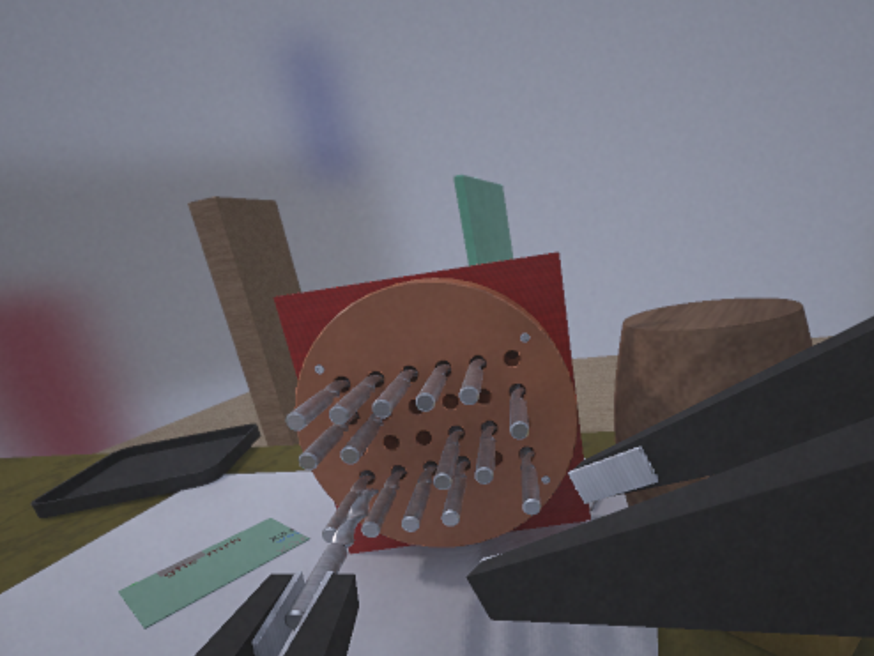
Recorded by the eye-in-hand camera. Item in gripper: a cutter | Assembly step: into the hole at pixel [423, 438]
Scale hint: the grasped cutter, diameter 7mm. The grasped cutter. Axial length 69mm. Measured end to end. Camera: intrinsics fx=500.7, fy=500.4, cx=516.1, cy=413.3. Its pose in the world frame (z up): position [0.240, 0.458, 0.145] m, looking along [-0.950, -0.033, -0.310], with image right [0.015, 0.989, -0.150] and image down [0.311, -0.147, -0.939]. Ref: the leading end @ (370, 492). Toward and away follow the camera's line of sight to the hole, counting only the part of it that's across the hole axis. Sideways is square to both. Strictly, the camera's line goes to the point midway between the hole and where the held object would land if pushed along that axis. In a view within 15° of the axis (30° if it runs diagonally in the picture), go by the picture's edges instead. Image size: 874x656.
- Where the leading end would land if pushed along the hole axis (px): (394, 449)

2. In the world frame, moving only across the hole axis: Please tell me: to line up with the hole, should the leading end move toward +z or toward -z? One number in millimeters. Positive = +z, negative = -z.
3.4

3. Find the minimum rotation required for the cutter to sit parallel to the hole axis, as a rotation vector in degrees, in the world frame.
[0, -2, 1]

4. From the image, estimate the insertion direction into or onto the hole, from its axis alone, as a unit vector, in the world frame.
[-1.00, 0.00, 0.00]

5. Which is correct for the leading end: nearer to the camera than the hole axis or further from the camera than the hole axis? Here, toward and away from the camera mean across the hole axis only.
Further

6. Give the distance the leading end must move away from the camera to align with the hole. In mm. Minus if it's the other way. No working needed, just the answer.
-11.5
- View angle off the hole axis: 23.0°

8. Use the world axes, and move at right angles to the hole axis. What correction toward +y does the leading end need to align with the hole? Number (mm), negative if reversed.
14.6
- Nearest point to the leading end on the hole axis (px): (405, 478)
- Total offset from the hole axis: 15.0 mm
